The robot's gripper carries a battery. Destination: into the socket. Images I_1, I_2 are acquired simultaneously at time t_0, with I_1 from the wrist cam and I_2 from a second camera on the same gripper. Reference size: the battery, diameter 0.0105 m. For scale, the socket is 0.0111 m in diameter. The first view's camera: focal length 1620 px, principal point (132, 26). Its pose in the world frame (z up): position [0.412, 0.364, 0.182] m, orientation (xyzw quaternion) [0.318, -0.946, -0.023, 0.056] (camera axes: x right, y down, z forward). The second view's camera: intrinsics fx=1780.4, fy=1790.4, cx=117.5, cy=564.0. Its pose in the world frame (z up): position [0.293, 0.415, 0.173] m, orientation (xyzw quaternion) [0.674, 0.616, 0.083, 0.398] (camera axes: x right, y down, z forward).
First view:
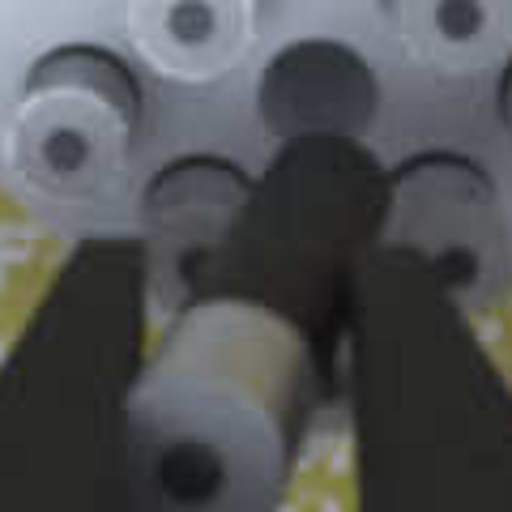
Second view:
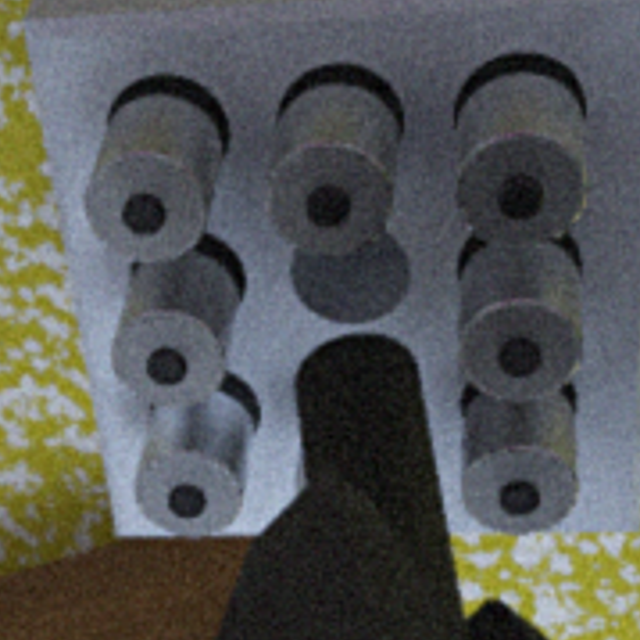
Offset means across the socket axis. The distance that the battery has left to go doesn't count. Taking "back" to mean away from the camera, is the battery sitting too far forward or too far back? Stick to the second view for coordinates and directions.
too far forward

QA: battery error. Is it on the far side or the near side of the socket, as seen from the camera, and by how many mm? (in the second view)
Near side, 1.9 mm

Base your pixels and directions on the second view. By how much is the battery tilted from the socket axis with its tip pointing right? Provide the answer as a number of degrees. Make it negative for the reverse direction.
-10.2

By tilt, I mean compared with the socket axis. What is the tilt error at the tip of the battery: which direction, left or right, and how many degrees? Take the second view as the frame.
Left, 10.2°

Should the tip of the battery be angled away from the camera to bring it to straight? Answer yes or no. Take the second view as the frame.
yes

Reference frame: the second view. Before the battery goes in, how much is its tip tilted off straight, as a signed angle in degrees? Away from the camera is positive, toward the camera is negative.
-7.2°

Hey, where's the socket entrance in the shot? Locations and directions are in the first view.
(317, 96)

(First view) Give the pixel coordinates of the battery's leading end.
(327, 192)

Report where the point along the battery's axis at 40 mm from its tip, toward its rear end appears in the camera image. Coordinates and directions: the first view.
(211, 432)

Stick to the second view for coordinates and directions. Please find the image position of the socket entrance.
(350, 273)

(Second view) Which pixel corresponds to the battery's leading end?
(355, 376)

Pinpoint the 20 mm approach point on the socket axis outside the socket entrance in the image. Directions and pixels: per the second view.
(335, 401)

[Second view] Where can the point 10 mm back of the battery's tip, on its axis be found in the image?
(368, 461)

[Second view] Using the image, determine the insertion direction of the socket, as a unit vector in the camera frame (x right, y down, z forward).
[0.16, -0.66, 0.74]

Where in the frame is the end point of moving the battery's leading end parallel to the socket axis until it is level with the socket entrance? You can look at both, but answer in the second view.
(368, 257)

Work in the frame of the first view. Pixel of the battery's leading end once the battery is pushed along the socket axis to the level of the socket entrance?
(317, 122)

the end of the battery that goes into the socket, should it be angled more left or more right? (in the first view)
left

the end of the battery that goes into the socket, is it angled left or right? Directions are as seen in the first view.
right
